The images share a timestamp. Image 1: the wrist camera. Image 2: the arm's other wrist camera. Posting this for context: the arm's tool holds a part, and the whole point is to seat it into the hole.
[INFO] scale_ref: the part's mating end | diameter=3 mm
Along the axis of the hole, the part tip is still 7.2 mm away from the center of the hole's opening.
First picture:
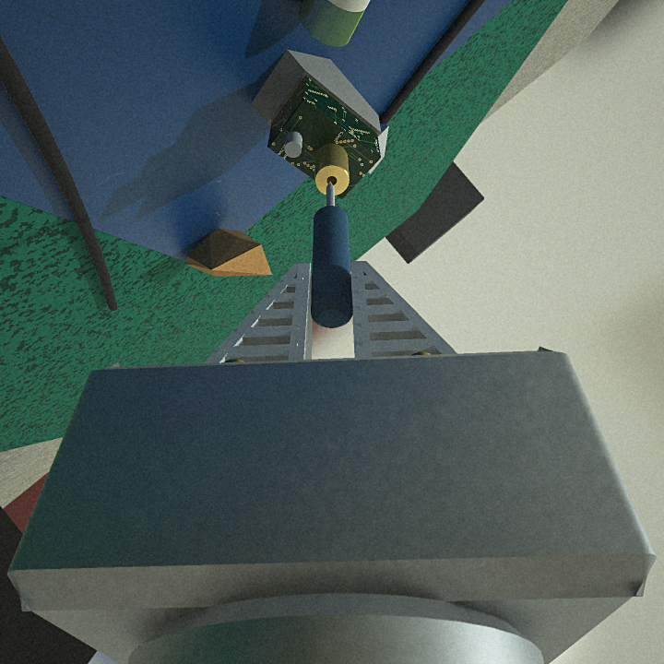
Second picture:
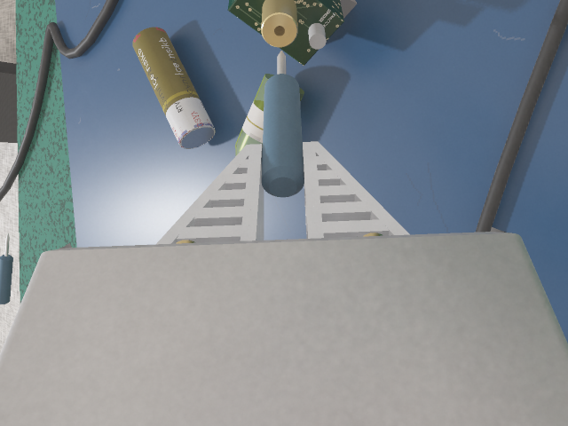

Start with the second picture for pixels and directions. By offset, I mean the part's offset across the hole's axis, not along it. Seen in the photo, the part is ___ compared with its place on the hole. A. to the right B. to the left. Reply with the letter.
A
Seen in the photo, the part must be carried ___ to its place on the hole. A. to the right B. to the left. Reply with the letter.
B
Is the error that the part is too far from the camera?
Yes
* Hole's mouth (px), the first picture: [331, 180]
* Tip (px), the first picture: [330, 181]
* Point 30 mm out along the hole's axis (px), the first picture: [332, 227]
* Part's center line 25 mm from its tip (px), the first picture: [330, 222]
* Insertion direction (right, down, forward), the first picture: [-0.01, -0.72, 0.69]
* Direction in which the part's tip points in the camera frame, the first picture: [-0.01, -0.72, 0.69]
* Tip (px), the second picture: [281, 51]
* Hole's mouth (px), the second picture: [279, 31]
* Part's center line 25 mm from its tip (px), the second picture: [281, 90]
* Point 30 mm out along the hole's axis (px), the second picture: [279, 76]
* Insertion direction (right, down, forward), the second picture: [-0.01, -0.72, 0.69]
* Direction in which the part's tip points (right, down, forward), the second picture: [-0.01, -0.72, 0.69]
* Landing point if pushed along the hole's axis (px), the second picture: [281, 40]
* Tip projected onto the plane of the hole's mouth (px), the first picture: [330, 171]
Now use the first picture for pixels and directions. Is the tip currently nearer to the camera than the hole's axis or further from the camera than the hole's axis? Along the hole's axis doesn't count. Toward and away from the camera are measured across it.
Nearer
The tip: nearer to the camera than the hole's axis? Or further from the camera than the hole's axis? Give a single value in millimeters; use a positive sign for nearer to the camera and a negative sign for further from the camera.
3.7
